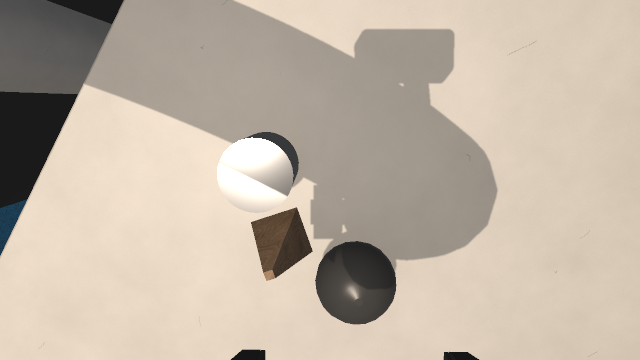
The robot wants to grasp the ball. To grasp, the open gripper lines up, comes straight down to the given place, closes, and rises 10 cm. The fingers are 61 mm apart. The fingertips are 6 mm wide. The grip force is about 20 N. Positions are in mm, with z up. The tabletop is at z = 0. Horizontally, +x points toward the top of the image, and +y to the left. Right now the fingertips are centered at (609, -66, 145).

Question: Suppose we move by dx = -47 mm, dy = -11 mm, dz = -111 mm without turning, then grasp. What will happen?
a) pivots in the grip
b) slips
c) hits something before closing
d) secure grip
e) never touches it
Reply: b
